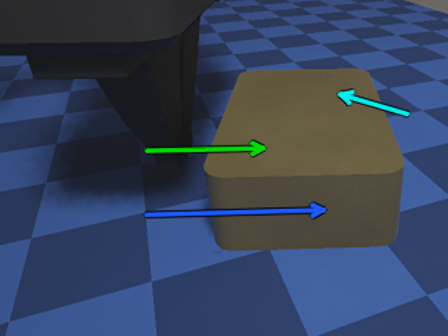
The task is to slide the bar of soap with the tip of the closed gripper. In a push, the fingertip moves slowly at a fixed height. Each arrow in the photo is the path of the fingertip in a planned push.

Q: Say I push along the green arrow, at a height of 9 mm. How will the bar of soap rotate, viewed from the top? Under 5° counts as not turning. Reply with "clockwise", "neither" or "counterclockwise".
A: neither
